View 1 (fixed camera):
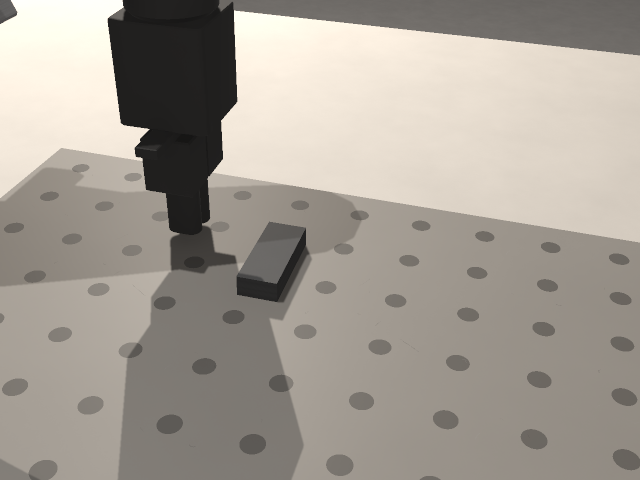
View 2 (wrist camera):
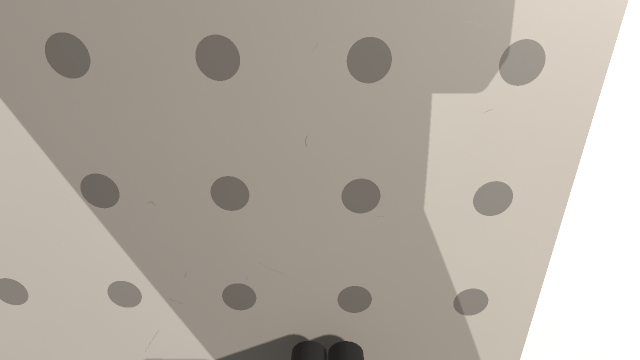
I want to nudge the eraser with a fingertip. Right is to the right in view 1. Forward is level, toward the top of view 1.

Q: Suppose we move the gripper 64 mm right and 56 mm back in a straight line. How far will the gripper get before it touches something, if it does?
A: About 45 mm
